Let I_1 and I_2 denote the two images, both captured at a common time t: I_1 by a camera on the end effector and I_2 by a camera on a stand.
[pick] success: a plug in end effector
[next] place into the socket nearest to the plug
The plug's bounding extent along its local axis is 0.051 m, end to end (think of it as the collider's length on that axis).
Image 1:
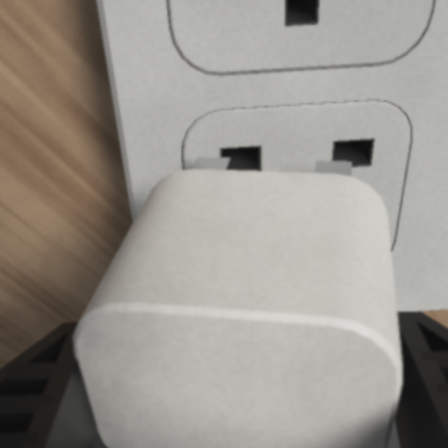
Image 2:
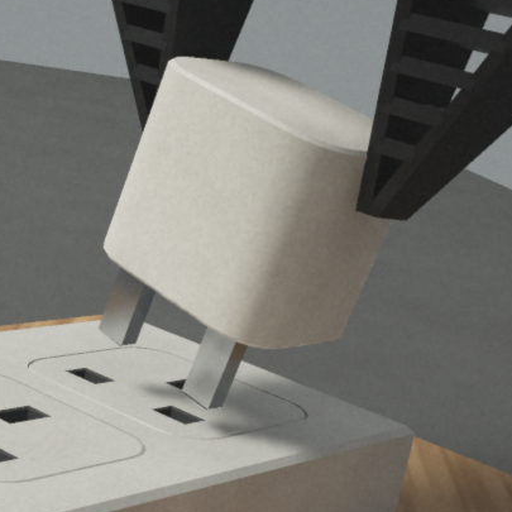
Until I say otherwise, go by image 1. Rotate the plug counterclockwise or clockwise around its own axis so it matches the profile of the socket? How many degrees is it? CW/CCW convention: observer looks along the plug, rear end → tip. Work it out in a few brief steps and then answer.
Across its tip, its midline runs from [201, 210] to [346, 216]
Matched to the socket, that would run from [201, 210] to [346, 216]
So it's rolled about 0°
Answer: 0°

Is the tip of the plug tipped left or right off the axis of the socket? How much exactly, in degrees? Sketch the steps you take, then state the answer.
Tip at [272, 213]
50 mm back along its center line: [233, 407]
If it were straight, that would be at [316, 405]
The difference has a component of 80.7 px left
At about 7.71 px/mm, that's 80.7 / 7.71 = 10.5 mm
Its rear end leans asin(10.5 / 50) = 12° that way, so its tip points right
Answer: 12° right

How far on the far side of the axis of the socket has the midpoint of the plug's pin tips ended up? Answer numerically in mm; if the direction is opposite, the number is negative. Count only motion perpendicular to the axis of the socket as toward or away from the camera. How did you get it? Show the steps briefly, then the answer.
Image 1: tip at [272, 213], socket at [295, 200]
Image 2: tip at [191, 364], socket at [166, 388]
Let g be the gap along the axis, d the offset away from image 1's camera, and s the offset to the right in image 1
s ≈ -5.0 mm
In image 1 it looks 0.9 mm out along the axis: 0.49 g + 0.87 d + 0.04 s = 0.9
In image 2 it looks 5.3 mm out along the axis: 0.96 g + 0.27 d + 0.12 s = 5.3
Solving: g = 6.9 mm, d = -2.6 mm
Answer: -2.6

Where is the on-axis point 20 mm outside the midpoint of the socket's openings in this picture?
[311, 253]

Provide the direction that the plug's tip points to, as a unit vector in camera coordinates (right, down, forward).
[0.17, -0.63, 0.76]

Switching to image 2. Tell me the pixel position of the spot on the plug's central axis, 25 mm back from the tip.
[240, 241]

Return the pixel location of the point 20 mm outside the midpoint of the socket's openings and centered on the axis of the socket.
[185, 286]

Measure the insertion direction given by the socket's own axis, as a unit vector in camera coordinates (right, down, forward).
[-0.15, 0.94, 0.30]

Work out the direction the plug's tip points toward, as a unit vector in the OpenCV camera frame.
[-0.30, 0.86, 0.43]

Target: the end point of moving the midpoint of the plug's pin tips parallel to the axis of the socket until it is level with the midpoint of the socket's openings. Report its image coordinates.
[184, 399]

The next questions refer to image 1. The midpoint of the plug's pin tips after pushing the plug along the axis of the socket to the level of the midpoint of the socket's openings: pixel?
[268, 196]

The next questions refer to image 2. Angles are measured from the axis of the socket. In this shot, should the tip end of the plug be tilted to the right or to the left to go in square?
It should be tilted to the right.

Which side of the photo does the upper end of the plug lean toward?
The right.
